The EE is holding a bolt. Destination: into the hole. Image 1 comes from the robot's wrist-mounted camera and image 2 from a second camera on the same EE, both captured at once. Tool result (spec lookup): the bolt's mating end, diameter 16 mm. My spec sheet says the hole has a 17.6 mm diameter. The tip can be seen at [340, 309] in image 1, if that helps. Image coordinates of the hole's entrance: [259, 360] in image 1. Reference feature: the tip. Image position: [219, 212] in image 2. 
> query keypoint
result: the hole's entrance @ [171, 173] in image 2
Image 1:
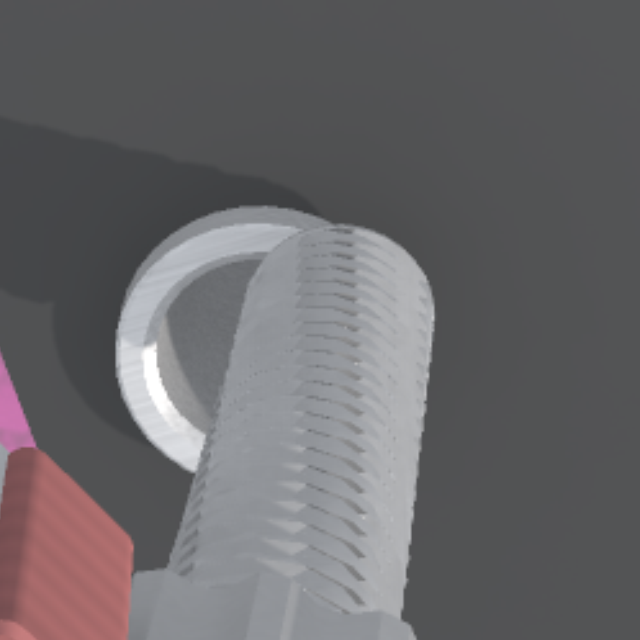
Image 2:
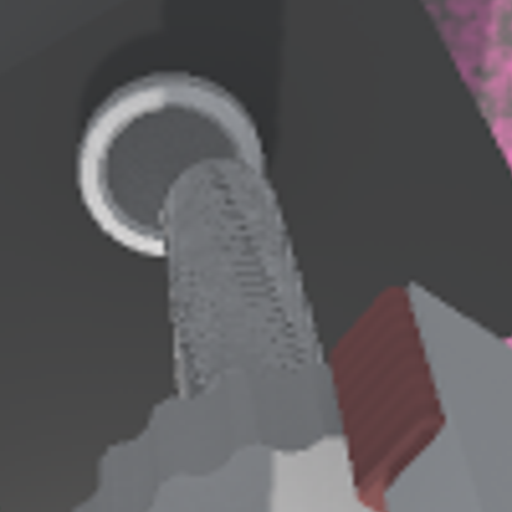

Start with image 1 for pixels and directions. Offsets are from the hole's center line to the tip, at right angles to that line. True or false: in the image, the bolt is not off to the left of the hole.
True

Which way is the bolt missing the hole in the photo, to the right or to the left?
It's missing it to the right.

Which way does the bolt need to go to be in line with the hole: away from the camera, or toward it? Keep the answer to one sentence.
It needs to go away from the camera.

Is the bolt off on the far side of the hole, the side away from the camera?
No

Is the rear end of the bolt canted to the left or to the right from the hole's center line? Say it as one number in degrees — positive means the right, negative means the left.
-3.5

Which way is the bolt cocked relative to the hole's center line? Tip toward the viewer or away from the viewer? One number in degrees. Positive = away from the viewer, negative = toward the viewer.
1.1
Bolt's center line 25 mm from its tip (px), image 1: [316, 427]
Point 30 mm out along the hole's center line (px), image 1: [245, 518]
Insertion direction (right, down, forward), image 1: [0.16, -0.36, 0.92]
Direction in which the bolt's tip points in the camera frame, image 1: [0.22, -0.34, 0.92]
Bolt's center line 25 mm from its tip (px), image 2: [233, 283]
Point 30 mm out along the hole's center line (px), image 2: [179, 271]
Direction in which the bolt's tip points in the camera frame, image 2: [-0.06, -0.42, 0.91]
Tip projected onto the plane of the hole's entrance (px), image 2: [219, 210]
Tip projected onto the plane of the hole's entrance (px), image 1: [340, 306]
